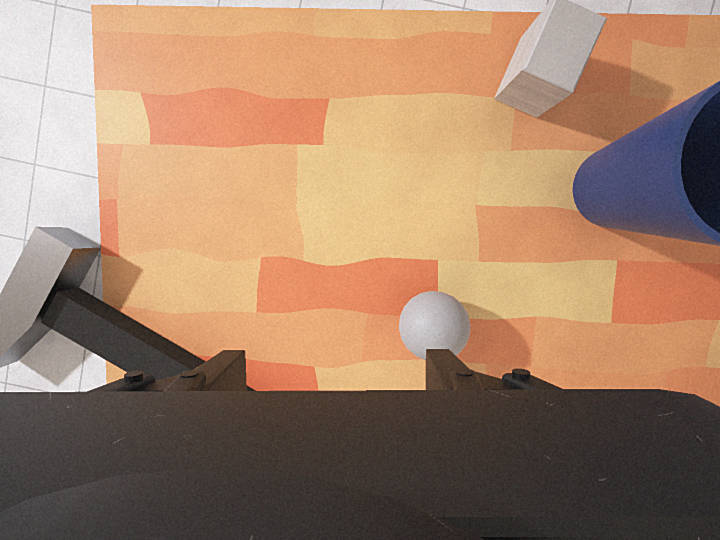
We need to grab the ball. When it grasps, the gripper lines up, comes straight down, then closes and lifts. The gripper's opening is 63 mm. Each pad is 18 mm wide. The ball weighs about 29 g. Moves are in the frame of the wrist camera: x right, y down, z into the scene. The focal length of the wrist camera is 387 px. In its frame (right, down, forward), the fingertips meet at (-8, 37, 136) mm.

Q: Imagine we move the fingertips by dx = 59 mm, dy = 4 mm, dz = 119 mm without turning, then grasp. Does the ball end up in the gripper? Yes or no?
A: Yes

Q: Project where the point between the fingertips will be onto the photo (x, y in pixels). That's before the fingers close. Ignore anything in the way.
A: (435, 331)

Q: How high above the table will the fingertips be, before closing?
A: 18 mm
